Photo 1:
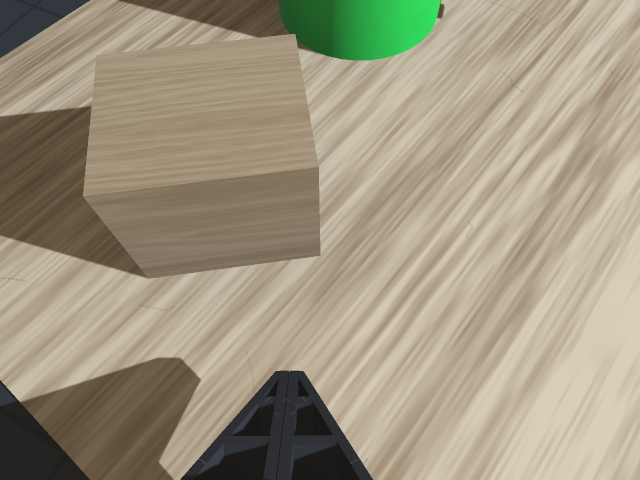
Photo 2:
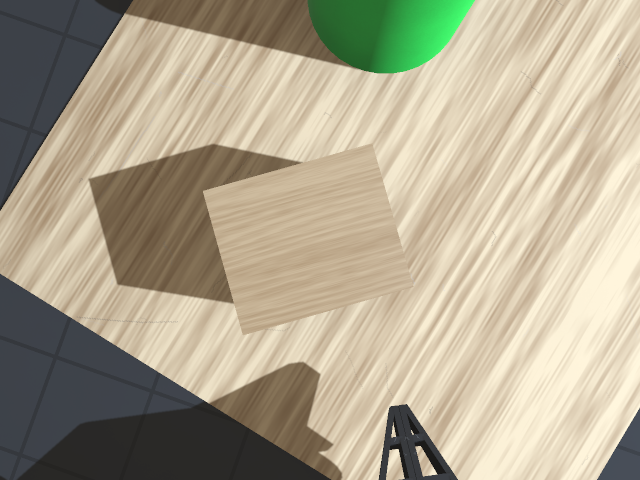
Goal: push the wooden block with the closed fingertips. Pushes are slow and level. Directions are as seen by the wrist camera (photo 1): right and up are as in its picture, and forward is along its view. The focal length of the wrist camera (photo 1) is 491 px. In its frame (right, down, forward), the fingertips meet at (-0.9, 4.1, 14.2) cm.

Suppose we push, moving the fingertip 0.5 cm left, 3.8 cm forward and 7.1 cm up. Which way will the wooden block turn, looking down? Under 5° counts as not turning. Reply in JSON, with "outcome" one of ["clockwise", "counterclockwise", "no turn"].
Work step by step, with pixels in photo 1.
The push goes from (290, 382) to (283, 159).
In photo 1, it goes mostly up.
The center of mass is at (217, 163). Projected to the push's height, it's at (215, 157).
The push's line passes right of the center of mass.
Pushing up, right of the center of mass, turns it counterclockwise.
Answer: {"outcome": "counterclockwise"}
